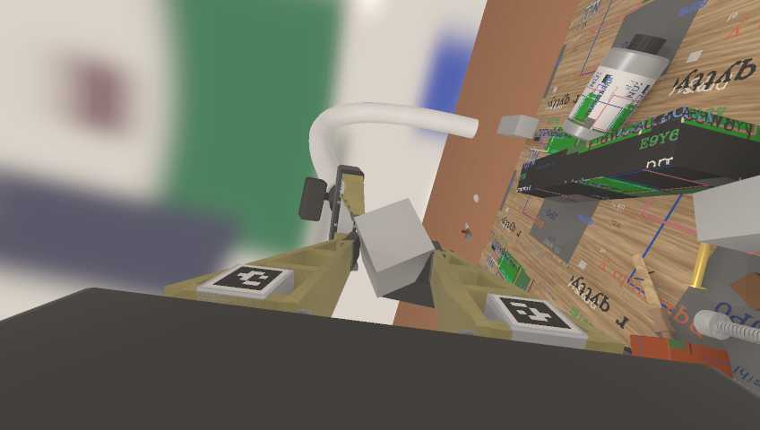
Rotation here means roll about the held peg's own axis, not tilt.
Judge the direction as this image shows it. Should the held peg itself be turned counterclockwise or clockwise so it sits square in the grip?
clockwise
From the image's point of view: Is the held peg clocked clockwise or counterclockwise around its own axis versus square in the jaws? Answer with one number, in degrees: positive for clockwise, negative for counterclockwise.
-30
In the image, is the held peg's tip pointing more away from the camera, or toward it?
away
